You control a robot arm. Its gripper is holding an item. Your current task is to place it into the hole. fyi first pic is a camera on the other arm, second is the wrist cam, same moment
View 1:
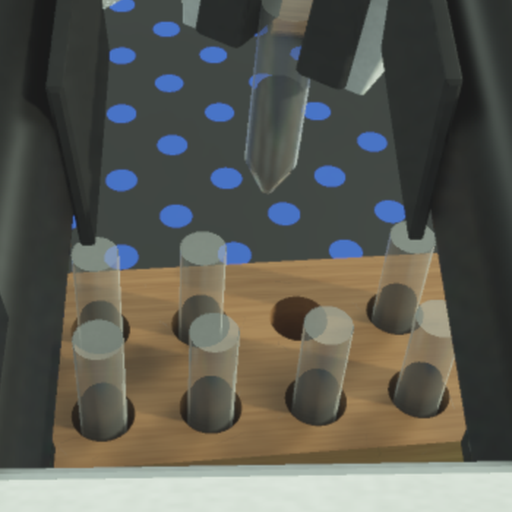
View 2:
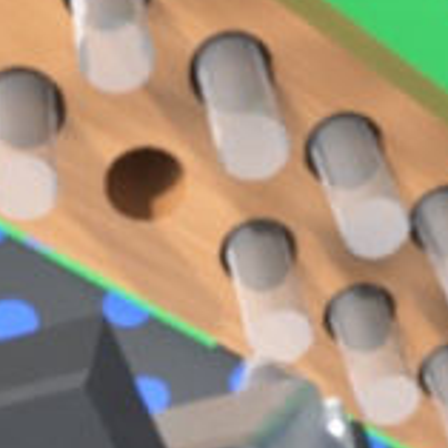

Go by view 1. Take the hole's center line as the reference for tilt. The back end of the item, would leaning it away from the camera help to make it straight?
Yes
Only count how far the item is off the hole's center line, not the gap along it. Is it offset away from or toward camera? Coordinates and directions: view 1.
Toward
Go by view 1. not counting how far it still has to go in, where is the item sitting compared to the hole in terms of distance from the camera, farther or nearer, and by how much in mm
nearer, 6 mm
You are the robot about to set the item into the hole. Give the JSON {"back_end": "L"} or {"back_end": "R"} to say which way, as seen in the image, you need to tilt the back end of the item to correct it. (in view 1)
{"back_end": "L"}
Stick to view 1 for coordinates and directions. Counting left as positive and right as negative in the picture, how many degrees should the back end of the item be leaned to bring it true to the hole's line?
1.7°
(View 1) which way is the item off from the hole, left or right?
left
